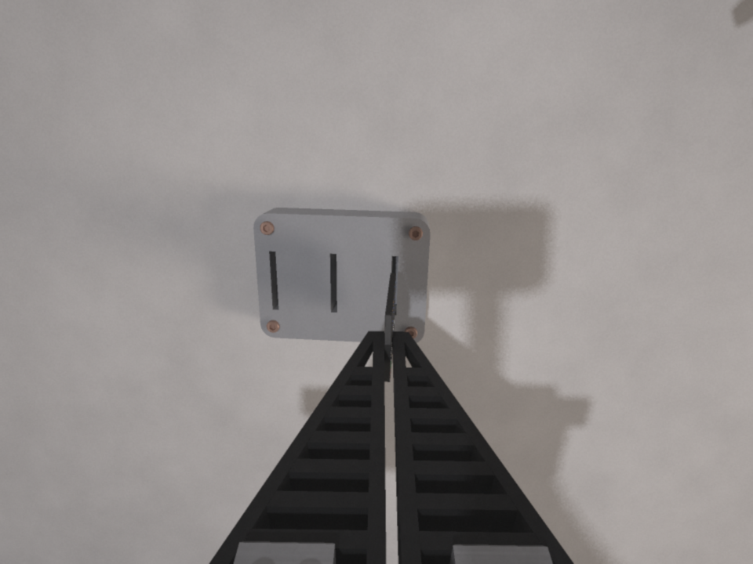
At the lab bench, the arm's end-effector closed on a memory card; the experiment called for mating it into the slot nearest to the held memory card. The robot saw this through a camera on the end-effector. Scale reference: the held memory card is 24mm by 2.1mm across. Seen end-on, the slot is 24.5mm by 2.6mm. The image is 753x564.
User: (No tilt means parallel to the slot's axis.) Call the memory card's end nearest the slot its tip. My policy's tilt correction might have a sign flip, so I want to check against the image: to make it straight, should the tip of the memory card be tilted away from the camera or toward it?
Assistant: The tip should be tilted away from the camera.
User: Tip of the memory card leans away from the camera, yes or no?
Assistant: No
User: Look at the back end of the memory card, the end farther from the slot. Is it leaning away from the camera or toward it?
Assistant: Away
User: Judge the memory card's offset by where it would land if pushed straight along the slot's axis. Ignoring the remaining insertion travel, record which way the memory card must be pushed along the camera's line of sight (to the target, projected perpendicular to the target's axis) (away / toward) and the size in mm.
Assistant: Toward, 2 mm
